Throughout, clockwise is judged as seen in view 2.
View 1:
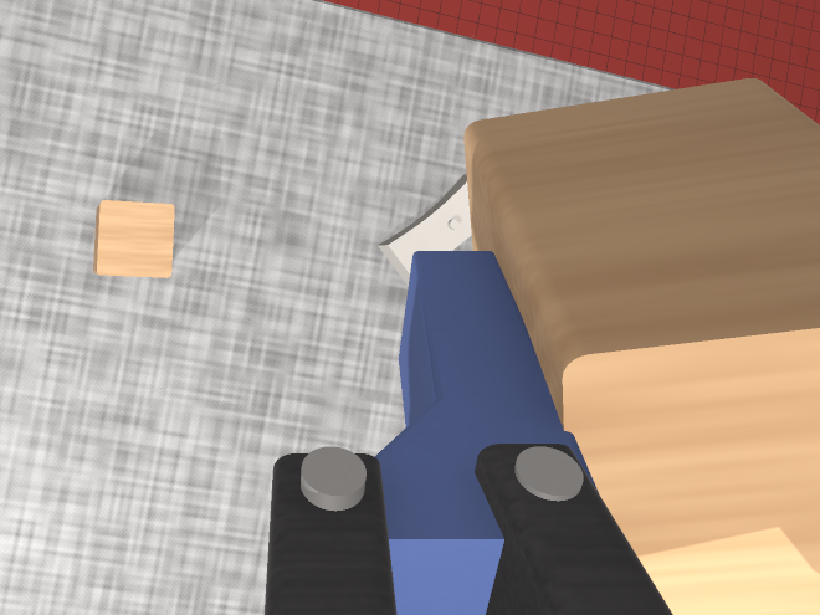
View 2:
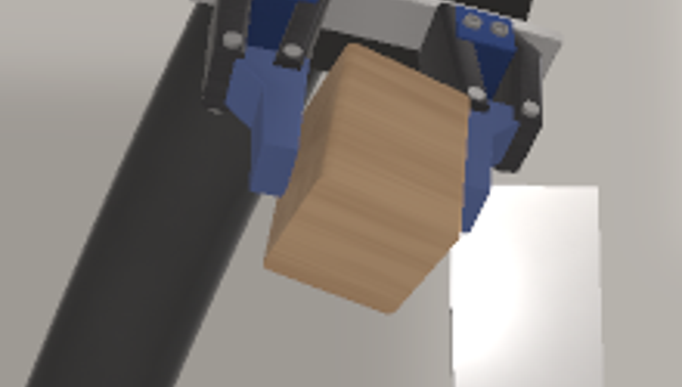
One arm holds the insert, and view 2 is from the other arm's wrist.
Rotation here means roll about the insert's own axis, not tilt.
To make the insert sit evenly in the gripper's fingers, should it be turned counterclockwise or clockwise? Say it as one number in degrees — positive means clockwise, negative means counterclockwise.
-11
